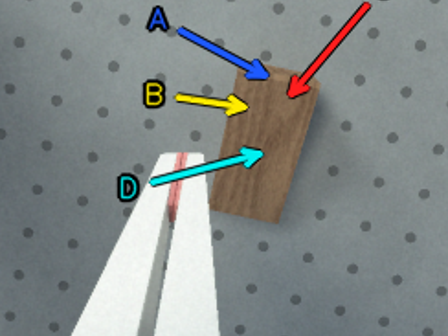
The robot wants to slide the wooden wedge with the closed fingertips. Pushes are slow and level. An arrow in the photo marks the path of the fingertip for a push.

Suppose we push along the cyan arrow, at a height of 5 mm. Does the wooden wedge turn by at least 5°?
Yes

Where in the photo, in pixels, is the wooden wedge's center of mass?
(264, 126)

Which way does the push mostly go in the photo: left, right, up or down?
right

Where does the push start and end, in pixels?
From (152, 182) to (259, 153)
